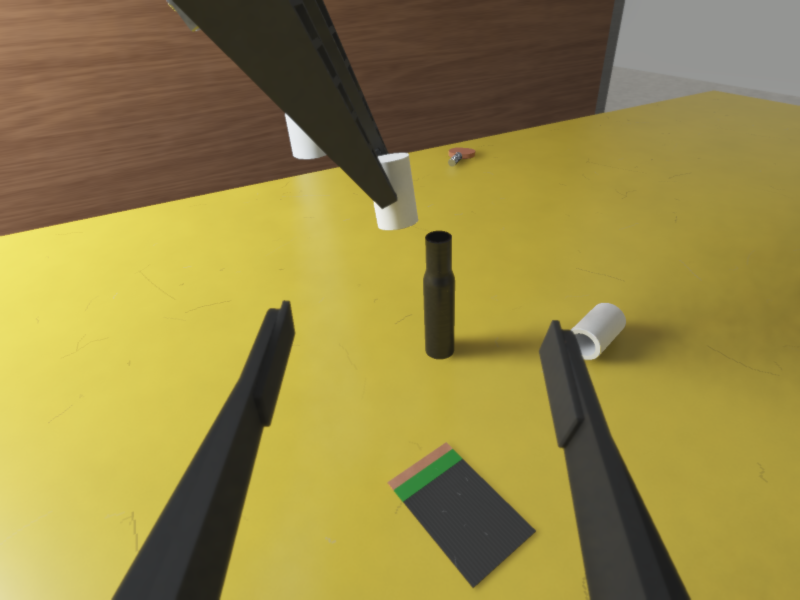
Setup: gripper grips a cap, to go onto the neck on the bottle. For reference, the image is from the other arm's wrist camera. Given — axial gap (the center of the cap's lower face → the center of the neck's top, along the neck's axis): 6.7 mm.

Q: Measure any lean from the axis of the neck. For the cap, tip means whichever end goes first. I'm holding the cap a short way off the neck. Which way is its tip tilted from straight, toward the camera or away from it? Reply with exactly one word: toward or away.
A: toward
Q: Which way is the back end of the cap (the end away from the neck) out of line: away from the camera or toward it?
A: Away from the camera
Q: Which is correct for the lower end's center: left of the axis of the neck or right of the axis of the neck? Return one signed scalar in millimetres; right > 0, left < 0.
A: -17
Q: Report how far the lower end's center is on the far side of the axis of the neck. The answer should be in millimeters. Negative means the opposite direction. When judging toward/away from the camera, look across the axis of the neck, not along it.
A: 0
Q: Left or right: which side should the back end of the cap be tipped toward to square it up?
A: Right
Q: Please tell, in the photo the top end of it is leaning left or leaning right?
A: left
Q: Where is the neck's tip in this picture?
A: (438, 236)
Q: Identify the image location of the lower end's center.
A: (398, 223)
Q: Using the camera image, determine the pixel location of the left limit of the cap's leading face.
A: (378, 226)
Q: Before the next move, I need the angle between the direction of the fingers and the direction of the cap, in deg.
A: 23.6°
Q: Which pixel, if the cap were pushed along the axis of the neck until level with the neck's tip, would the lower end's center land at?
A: (399, 237)
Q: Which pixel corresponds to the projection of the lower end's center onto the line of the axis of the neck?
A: (438, 222)
